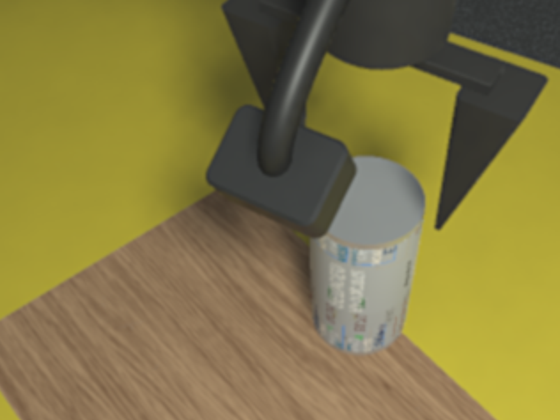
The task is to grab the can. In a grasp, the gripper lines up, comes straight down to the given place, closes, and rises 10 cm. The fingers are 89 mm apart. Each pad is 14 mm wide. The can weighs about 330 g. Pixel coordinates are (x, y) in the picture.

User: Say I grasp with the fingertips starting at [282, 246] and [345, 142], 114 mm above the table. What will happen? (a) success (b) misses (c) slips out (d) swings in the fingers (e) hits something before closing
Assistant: c
